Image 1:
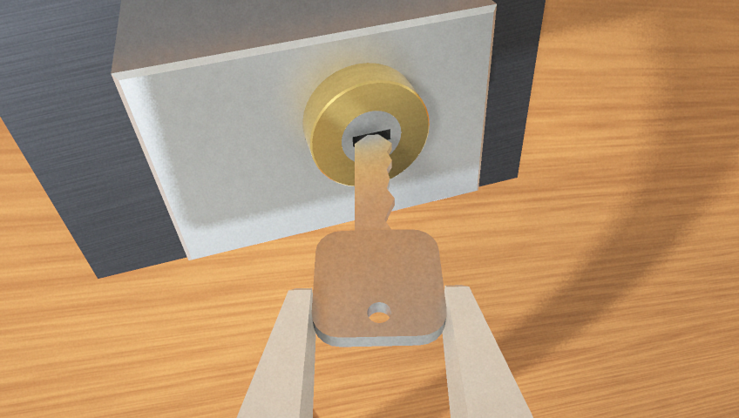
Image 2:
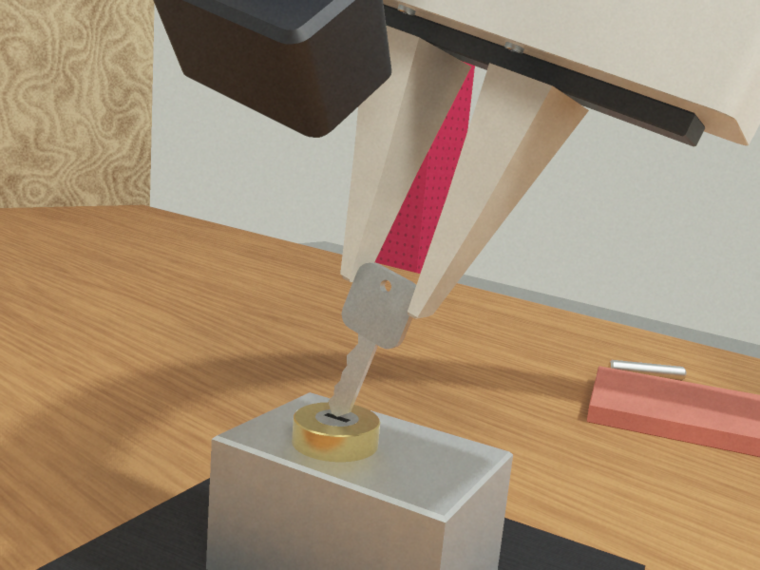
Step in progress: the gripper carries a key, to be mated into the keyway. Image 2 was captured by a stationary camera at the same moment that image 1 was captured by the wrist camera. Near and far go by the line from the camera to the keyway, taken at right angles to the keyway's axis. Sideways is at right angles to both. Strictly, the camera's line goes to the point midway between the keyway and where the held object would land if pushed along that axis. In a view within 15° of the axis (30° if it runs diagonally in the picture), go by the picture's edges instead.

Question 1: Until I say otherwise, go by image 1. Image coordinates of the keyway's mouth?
[371, 138]
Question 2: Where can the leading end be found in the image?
[373, 138]
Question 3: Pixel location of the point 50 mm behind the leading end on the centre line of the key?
[379, 334]
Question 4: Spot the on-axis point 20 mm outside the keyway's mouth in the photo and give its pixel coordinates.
[399, 190]
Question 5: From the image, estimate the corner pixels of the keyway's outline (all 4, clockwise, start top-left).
[352, 137], [390, 128], [390, 139], [353, 147]
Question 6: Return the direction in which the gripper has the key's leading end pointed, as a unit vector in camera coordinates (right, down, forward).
[-0.02, -0.74, 0.68]
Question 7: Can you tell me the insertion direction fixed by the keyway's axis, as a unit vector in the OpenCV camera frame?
[-0.28, -0.63, 0.72]
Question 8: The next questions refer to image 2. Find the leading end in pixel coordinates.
[336, 414]
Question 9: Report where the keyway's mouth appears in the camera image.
[337, 417]
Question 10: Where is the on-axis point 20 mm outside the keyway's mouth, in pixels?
[341, 359]
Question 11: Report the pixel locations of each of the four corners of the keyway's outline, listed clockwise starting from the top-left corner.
[323, 415], [328, 412], [351, 420], [346, 422]
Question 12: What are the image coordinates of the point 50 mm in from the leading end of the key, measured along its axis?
[391, 276]
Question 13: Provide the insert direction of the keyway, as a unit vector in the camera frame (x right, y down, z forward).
[-0.09, 0.97, 0.21]
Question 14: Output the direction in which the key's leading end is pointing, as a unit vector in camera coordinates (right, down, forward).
[-0.36, 0.90, 0.25]
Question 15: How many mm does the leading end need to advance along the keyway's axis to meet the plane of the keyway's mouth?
1.5 mm
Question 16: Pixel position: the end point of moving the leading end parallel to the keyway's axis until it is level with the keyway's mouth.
[335, 418]
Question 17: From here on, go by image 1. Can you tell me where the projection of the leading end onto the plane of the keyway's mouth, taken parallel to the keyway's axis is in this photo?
[371, 134]
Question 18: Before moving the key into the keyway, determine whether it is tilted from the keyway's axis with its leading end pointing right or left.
Right
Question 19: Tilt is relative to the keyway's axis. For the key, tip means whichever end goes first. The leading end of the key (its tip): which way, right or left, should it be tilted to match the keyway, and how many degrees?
Left, 16°
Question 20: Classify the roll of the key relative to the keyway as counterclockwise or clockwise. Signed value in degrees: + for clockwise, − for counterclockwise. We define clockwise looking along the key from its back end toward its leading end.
2
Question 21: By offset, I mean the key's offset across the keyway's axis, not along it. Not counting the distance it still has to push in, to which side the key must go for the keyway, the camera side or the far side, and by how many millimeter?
To the far side, 0.9 mm.
